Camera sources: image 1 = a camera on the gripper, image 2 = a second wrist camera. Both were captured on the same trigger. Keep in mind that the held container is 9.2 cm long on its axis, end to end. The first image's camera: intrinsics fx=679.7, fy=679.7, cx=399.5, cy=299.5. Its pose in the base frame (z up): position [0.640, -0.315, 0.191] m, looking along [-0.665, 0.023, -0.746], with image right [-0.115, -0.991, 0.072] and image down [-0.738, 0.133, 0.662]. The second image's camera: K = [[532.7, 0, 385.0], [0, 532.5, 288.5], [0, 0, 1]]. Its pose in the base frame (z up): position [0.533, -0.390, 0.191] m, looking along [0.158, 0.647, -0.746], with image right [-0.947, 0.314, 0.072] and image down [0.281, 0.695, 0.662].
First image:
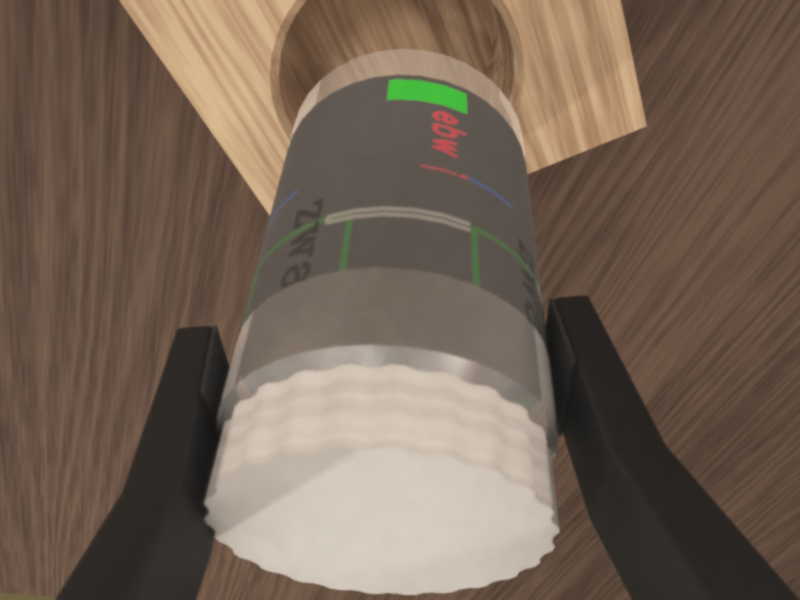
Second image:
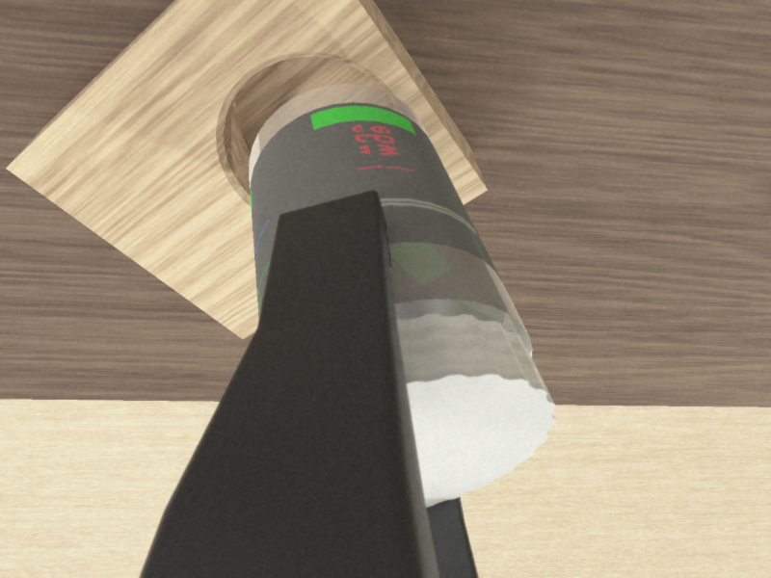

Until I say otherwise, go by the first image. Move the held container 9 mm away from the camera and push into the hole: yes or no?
No. That move goes the wrong way. Swing the held container's back end 8° right and 6° towards the camera, pivoting on its leading end. Move the held container 9 mm towards the camera. Then slide it straight in.
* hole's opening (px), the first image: [398, 87]
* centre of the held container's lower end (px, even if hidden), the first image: [407, 151]
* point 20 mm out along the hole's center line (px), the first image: [404, 126]
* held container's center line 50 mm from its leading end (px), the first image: [396, 313]
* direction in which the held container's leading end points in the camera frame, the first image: [0.05, -0.75, 0.66]
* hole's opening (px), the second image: [315, 152]
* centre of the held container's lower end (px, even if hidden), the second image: [341, 167]
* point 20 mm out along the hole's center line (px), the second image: [313, 184]
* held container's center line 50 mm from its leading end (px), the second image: [375, 289]
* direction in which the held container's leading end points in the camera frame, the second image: [-0.21, -0.72, 0.67]
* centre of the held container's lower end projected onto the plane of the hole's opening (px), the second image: [341, 143]
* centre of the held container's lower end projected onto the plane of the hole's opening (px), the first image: [402, 120]
